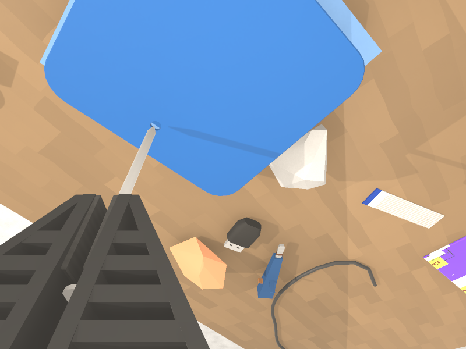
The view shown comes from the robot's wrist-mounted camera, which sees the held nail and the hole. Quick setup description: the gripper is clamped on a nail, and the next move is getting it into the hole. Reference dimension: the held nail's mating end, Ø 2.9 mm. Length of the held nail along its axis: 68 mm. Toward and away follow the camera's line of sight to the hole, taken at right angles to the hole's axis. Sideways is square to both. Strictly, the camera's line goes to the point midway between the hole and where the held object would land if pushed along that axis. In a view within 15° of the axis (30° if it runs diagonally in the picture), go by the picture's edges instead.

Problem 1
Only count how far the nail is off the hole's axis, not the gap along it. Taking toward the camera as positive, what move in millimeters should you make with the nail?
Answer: -1 mm

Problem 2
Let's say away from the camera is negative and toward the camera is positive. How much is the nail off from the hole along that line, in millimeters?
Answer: +1 mm

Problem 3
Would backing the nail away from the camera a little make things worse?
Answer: No
